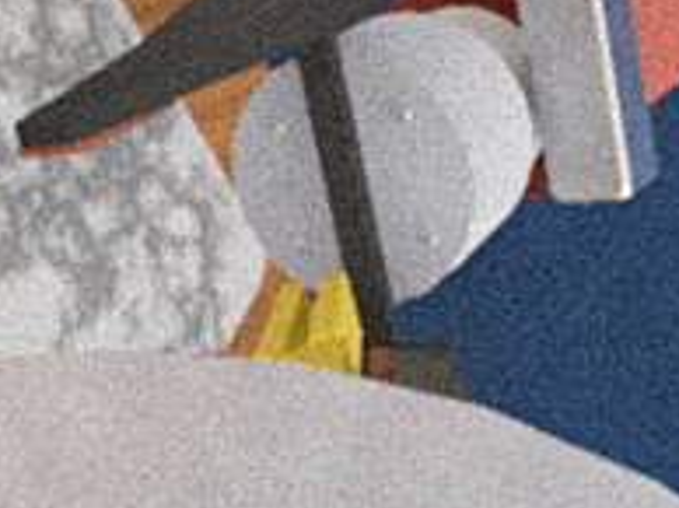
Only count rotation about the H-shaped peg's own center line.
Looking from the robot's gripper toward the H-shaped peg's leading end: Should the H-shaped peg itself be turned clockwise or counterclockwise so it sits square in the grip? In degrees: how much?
14 degrees clockwise
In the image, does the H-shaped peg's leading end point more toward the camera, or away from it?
Away
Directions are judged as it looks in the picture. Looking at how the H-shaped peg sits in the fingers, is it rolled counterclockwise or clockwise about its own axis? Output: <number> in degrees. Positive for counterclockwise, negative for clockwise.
14
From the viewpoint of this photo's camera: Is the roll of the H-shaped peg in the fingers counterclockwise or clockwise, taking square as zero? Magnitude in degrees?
14 degrees counterclockwise
